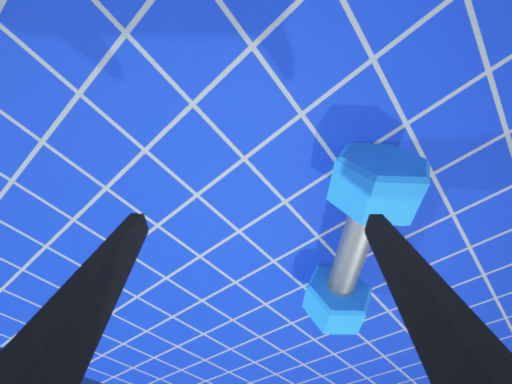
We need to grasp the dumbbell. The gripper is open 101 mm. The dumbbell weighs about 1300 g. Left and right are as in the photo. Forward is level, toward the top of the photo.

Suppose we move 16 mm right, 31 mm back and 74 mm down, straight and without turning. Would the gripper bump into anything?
Yes.
